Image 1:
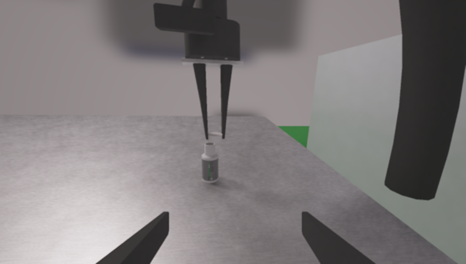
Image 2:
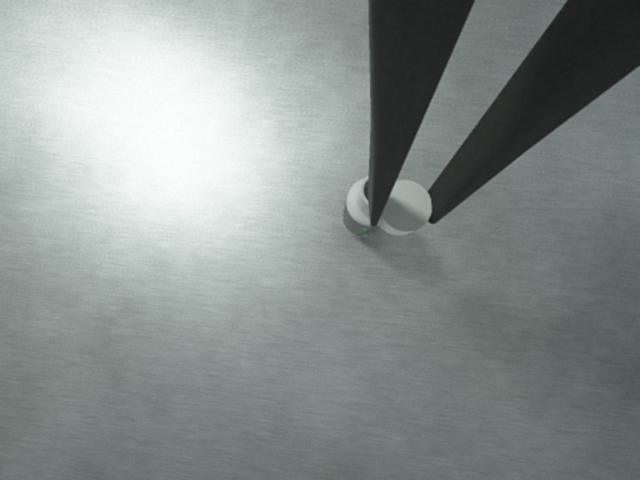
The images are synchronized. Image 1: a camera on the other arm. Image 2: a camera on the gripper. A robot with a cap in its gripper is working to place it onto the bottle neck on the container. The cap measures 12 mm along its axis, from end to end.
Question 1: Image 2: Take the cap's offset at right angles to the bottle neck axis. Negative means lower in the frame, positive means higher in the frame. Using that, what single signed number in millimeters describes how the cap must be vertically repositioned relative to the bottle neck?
+13.1 mm
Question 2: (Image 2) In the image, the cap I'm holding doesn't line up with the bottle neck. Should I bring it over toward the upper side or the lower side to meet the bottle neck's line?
upper
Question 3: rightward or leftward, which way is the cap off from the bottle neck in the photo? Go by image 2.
rightward
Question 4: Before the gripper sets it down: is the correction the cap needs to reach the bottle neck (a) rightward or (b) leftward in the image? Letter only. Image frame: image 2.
b
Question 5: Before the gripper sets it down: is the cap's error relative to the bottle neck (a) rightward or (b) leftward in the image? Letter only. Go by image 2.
a
